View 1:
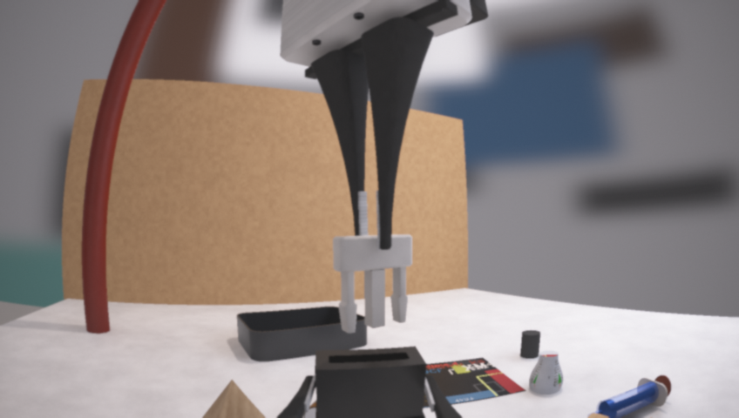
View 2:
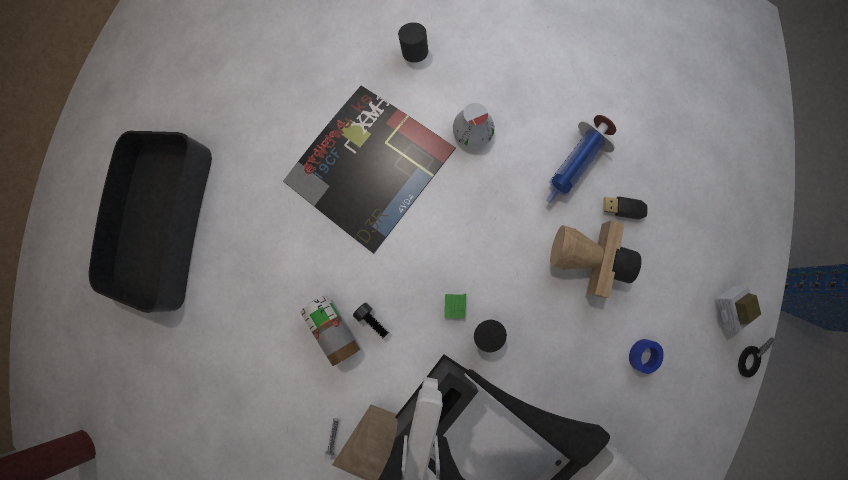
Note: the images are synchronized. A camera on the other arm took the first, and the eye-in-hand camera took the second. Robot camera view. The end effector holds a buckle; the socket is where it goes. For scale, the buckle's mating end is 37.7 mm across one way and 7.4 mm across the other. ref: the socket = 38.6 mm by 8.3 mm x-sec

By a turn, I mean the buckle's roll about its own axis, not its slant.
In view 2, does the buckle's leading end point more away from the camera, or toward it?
away
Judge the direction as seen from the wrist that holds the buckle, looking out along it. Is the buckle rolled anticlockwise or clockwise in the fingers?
clockwise
